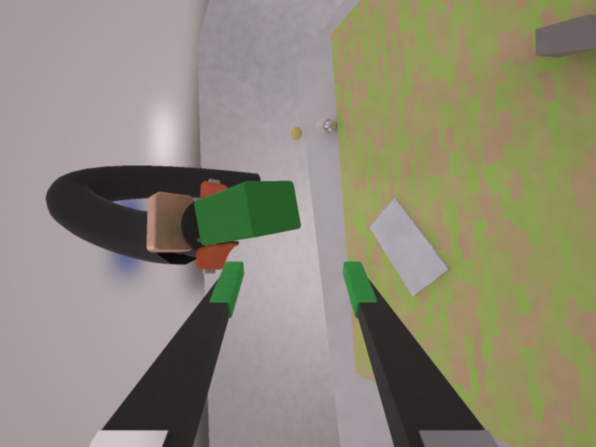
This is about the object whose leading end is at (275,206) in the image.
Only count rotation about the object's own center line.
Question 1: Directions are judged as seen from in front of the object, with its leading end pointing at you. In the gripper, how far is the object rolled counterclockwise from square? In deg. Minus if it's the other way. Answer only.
15
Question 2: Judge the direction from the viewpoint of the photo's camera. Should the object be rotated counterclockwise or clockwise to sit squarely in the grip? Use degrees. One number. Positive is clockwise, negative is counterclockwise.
15
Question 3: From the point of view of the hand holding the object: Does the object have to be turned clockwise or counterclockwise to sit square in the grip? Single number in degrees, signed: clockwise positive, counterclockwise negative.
-15
